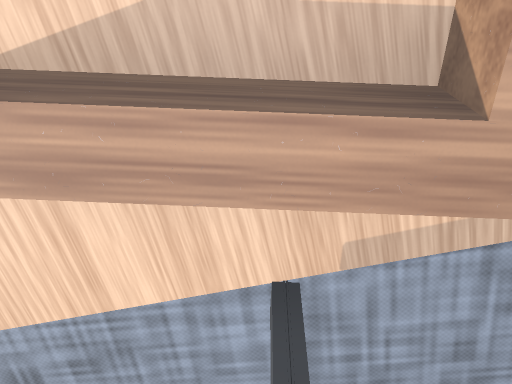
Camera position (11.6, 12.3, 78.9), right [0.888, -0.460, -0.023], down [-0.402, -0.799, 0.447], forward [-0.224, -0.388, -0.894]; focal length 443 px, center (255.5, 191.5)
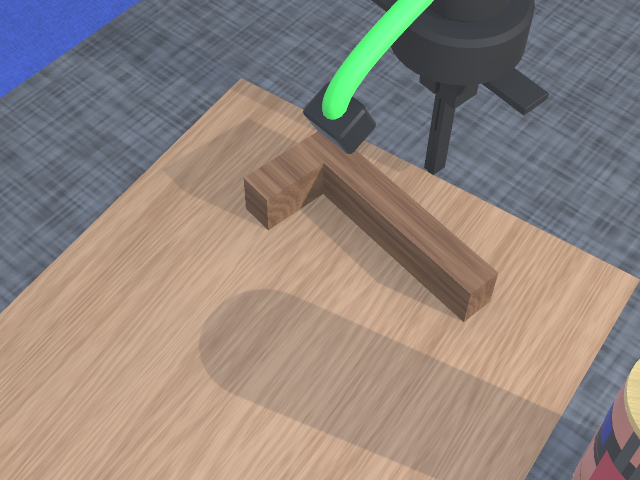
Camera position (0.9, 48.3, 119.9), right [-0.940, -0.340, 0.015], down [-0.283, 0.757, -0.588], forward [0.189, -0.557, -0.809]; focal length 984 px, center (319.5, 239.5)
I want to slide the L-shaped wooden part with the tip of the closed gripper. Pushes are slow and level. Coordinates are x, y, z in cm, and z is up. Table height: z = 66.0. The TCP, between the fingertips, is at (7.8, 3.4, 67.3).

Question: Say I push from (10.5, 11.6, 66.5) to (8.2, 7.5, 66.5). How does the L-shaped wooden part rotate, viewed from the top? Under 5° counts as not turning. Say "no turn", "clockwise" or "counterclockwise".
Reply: counterclockwise
